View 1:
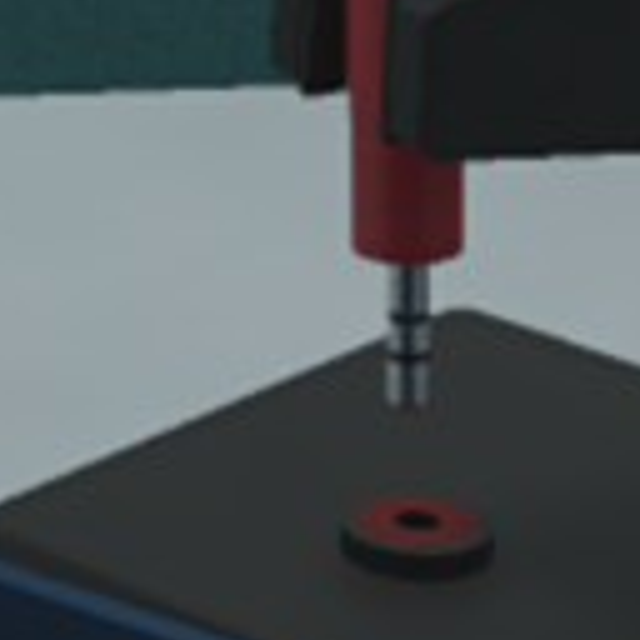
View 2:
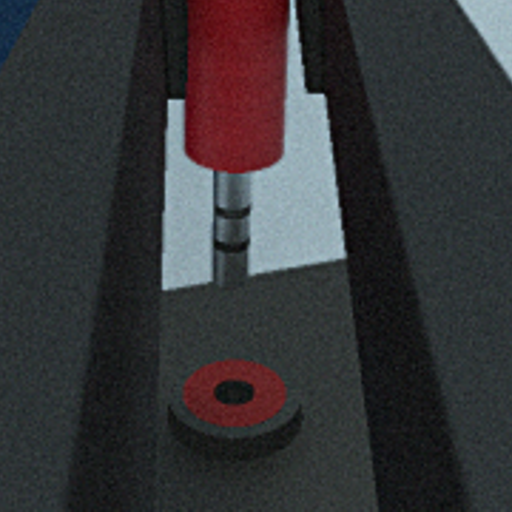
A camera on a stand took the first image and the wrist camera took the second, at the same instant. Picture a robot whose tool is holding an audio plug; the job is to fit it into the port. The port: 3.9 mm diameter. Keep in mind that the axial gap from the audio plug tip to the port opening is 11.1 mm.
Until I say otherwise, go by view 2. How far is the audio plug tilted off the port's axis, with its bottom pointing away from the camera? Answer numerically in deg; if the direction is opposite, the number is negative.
-1
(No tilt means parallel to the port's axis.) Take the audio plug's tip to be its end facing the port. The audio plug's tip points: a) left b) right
a
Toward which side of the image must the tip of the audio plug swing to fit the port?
Right
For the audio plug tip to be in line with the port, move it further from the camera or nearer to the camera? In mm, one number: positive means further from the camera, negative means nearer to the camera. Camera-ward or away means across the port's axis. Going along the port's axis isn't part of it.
-1
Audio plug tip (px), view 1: (409, 404)
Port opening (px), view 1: (417, 521)
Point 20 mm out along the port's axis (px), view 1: (425, 301)
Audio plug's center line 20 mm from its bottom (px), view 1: (407, 178)
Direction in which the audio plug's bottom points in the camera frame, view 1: [0.07, 0.97, 0.25]
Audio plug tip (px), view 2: (229, 282)
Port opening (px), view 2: (234, 392)
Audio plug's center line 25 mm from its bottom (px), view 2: (236, 37)
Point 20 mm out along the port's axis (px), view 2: (230, 207)
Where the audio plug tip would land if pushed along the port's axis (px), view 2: (231, 383)
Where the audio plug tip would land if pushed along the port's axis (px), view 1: (405, 525)
